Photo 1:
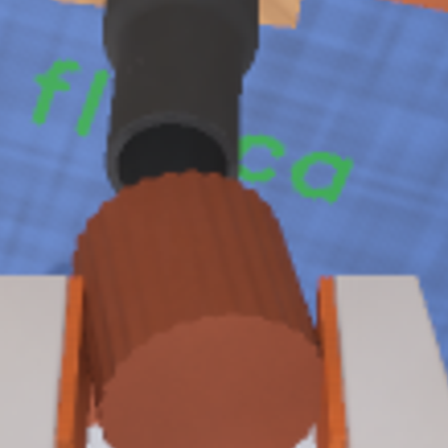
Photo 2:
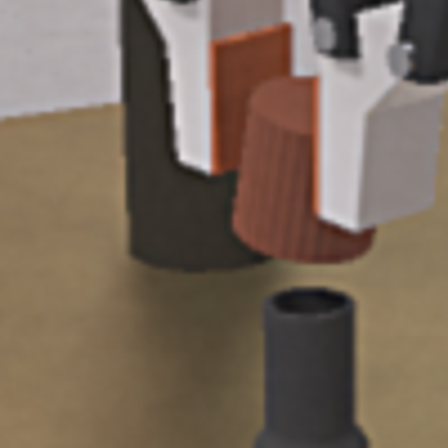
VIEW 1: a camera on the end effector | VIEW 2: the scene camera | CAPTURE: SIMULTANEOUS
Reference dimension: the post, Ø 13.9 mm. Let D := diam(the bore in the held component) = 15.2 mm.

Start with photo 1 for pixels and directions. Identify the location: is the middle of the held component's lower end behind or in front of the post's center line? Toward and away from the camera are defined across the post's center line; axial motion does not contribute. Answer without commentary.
Behind

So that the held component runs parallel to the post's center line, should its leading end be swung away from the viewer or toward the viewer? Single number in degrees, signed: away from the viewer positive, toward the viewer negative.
-2.1
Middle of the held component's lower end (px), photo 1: [177, 256]
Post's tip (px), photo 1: [172, 167]
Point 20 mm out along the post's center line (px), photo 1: [164, 302]
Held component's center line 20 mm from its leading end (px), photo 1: [214, 400]
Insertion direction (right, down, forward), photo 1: [0.03, -0.63, 0.78]
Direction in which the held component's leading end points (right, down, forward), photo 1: [-0.17, -0.60, 0.78]
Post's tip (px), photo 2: [309, 301]
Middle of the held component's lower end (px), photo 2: [303, 231]
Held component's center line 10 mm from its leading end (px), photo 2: [312, 170]
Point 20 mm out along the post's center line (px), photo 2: [306, 173]
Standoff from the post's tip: 12 mm
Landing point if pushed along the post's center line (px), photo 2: [304, 305]
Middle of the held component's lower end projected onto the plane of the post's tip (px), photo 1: [181, 180]
